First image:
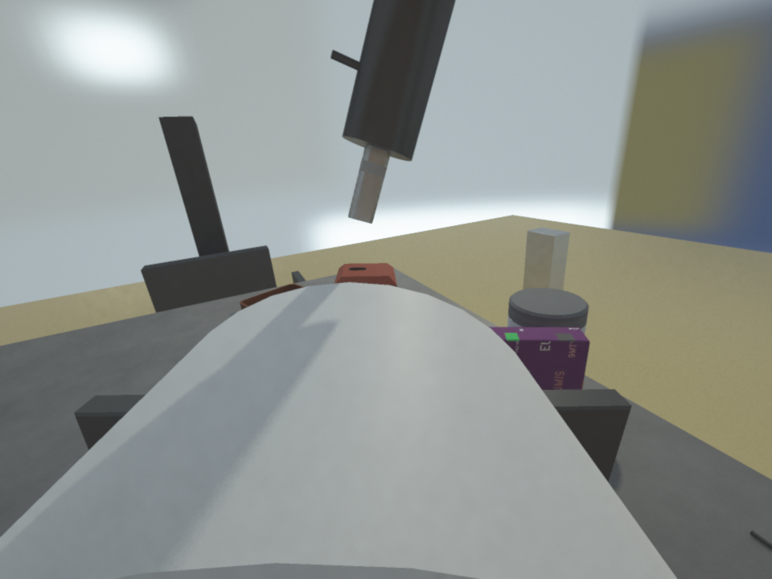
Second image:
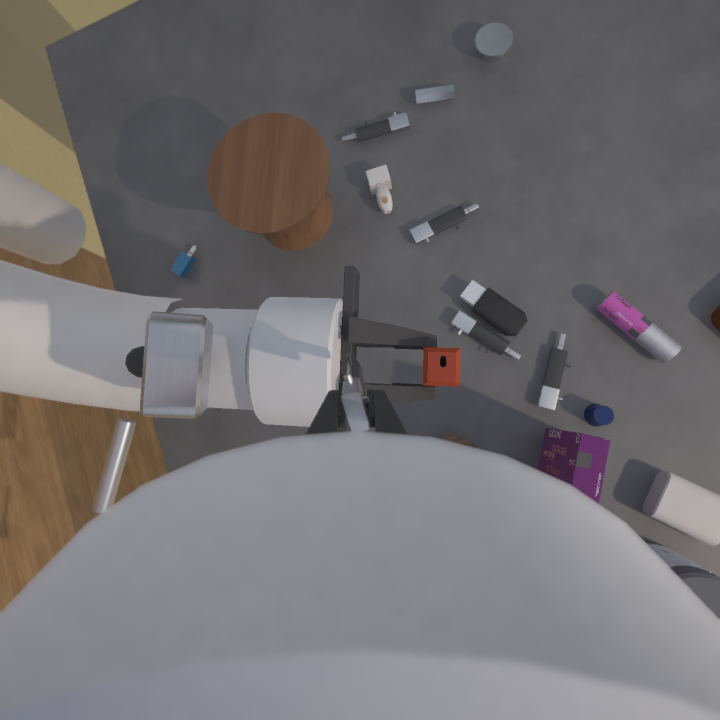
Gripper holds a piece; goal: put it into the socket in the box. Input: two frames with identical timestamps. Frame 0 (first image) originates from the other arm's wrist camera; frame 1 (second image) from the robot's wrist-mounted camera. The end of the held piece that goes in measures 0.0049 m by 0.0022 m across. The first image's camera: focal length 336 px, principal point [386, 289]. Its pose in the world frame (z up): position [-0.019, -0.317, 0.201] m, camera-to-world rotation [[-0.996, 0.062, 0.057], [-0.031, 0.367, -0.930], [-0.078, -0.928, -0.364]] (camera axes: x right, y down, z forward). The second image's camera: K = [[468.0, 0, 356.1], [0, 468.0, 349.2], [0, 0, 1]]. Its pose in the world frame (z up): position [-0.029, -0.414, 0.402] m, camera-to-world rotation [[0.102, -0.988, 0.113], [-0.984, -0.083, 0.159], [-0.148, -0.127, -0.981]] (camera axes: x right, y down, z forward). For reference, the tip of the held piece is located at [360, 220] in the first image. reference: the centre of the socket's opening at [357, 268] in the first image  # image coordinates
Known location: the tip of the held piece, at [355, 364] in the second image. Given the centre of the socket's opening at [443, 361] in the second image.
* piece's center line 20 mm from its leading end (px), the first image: [388, 109]
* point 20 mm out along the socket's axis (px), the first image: [355, 205]
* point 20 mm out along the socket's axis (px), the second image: [444, 360]
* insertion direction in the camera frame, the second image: [0.15, 0.05, 0.99]
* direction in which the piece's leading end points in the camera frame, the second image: [0.00, -0.23, 0.97]
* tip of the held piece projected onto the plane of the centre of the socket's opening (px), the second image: [362, 365]
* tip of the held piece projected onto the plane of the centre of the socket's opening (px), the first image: [363, 325]
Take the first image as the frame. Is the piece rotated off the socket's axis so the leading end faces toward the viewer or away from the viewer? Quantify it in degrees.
8 degrees toward
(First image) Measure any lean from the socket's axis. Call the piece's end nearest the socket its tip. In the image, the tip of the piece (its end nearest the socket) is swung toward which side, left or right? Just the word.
left
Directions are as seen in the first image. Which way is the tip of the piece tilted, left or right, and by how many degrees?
Left, 16 degrees
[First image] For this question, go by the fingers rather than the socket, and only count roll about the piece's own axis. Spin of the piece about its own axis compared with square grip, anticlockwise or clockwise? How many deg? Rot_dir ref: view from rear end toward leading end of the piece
16 degrees anticlockwise
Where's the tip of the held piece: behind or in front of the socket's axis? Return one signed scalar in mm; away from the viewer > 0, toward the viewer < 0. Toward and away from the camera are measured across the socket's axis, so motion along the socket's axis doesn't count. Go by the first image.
-40
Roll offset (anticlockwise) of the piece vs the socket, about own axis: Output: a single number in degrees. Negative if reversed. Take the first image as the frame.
16
